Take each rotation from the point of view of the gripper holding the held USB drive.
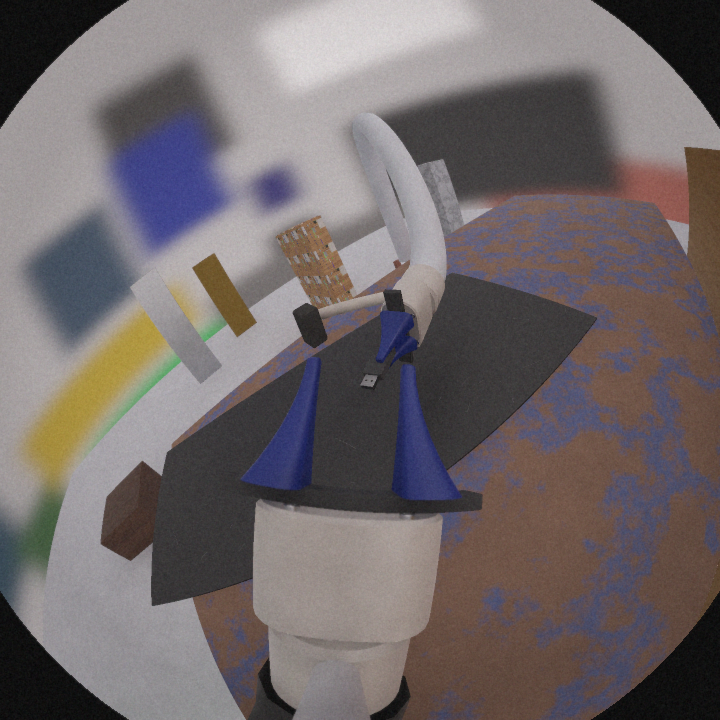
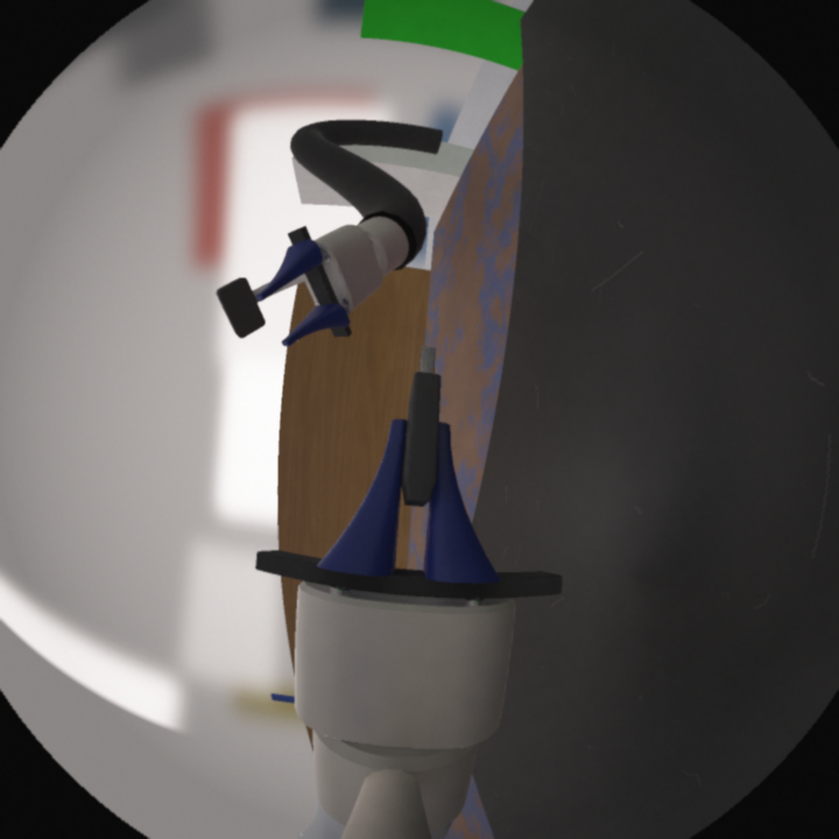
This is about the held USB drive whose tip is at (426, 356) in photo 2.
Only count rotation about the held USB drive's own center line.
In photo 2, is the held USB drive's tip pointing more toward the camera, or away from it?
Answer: away
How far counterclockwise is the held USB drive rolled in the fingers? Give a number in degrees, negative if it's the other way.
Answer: -6
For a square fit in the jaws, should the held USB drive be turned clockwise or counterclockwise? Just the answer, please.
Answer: counterclockwise
